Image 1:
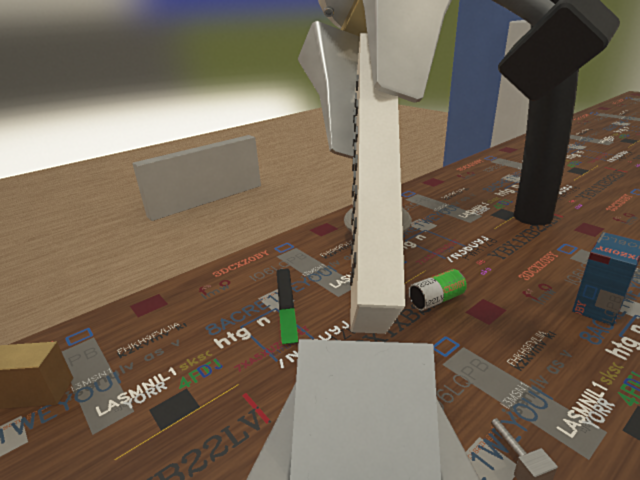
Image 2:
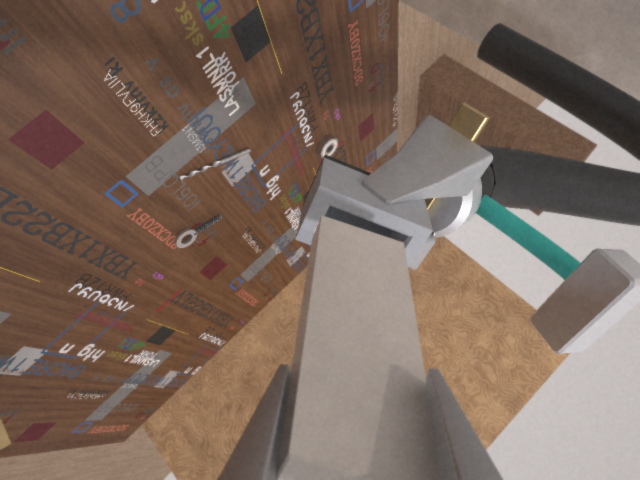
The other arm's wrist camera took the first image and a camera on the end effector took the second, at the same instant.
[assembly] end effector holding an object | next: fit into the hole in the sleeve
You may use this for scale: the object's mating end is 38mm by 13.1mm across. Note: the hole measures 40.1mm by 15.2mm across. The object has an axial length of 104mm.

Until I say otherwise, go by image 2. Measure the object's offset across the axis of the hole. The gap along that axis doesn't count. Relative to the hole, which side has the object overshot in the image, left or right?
Left
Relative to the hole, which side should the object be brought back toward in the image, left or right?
Right
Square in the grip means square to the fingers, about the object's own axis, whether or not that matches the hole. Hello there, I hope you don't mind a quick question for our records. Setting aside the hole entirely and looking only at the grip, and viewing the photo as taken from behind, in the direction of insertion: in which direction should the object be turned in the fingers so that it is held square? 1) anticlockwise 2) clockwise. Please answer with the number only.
1
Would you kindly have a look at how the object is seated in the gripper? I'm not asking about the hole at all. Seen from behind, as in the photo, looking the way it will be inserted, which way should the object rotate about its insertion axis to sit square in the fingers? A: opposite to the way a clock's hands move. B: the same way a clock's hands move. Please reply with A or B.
A
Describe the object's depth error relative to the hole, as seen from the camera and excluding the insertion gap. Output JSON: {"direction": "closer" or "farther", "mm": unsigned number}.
{"direction": "closer", "mm": 5.2}
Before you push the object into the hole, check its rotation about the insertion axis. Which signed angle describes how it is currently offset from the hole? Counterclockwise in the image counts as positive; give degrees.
+3°
